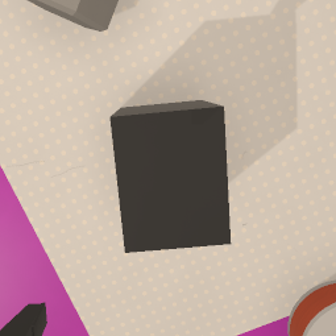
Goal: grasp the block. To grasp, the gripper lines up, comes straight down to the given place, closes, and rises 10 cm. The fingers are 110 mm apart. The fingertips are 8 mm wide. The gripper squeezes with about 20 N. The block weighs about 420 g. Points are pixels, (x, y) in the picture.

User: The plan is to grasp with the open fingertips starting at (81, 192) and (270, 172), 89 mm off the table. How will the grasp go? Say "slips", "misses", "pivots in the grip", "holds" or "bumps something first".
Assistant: holds
